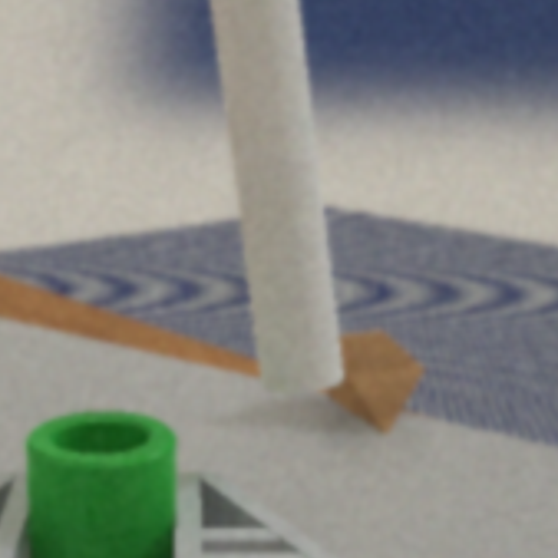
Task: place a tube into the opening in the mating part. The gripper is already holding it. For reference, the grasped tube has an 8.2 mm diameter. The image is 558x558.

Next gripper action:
Tilt the tube's rear end 8° right and 4° toward the camera, pivoting on its tip. Shift the tube 19.4 mm left and 12.3 mm toward the camera. Then guide it straight in.
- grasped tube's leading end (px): (302, 382)
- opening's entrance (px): (101, 435)
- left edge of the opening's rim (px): (53, 434)
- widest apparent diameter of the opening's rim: 95 px
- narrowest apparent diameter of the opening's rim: 34 px
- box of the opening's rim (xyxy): [53, 418, 148, 452]
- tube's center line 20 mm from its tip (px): (277, 185)
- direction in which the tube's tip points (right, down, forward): [0.14, 0.97, 0.19]
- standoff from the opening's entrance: 1.1 mm
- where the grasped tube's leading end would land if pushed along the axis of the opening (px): (302, 392)
